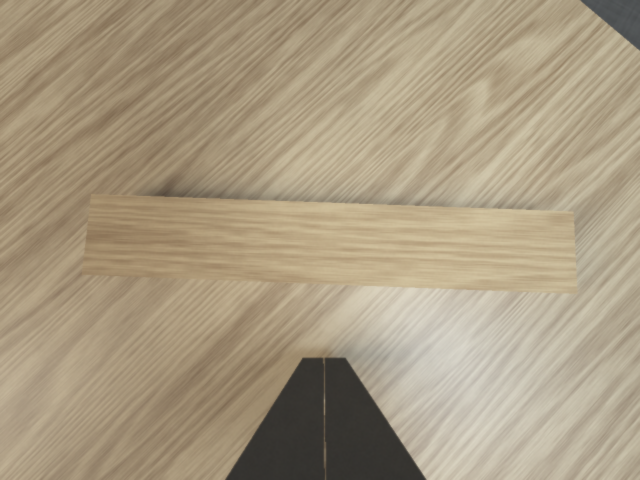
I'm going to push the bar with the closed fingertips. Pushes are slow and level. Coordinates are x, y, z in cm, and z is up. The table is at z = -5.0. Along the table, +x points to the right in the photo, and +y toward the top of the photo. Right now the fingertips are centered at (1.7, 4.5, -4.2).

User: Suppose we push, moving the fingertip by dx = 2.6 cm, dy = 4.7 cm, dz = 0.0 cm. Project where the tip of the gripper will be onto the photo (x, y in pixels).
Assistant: (397, 229)

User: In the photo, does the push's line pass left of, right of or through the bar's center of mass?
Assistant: Right of it

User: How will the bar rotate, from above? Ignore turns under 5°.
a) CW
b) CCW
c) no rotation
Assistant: b
